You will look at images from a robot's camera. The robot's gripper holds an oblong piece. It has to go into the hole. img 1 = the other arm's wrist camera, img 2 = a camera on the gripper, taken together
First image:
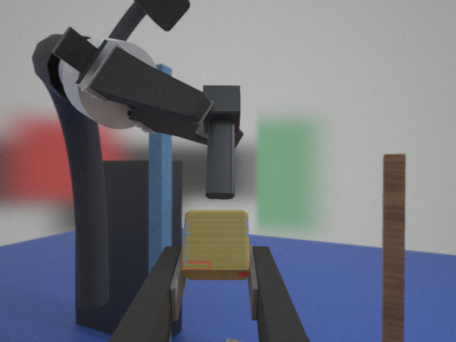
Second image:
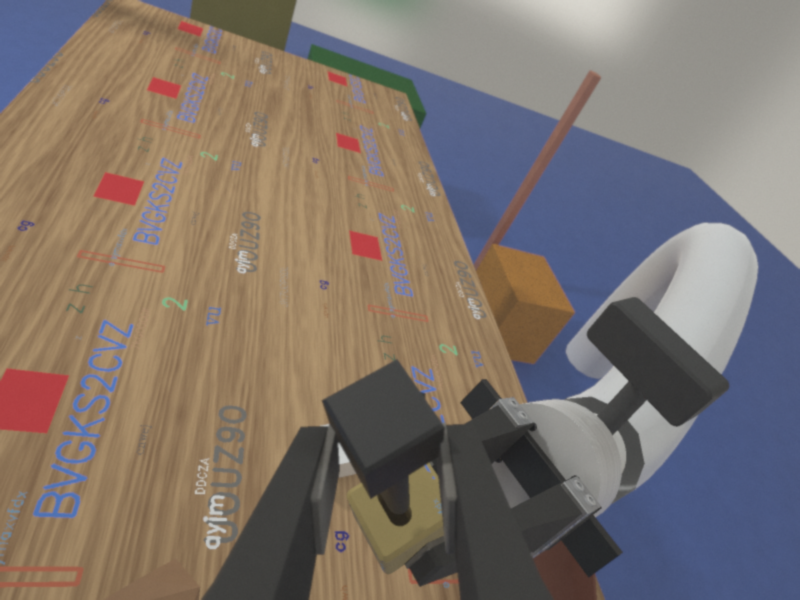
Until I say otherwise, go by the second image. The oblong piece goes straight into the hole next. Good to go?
Yes. It's lined up and straight, so guide it straight in.
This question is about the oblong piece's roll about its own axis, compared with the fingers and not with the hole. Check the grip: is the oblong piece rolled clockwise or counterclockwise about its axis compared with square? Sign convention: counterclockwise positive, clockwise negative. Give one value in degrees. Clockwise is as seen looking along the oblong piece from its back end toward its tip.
30.9
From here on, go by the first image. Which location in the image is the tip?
[220, 197]
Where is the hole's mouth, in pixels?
[219, 221]
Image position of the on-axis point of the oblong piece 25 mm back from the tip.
[220, 153]
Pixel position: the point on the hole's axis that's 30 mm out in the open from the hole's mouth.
[220, 166]
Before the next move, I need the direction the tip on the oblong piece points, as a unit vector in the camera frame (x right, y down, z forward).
[-0.01, 0.89, -0.45]
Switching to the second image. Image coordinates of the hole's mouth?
[394, 503]
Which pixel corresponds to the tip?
[392, 492]
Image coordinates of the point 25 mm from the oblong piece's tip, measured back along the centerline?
[389, 467]
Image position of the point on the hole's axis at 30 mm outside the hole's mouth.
[391, 476]
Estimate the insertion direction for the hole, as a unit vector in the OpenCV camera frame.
[0.02, 0.58, 0.81]
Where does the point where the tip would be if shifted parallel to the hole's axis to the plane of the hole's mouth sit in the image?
[394, 503]
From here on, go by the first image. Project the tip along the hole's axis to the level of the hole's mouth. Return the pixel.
[219, 221]
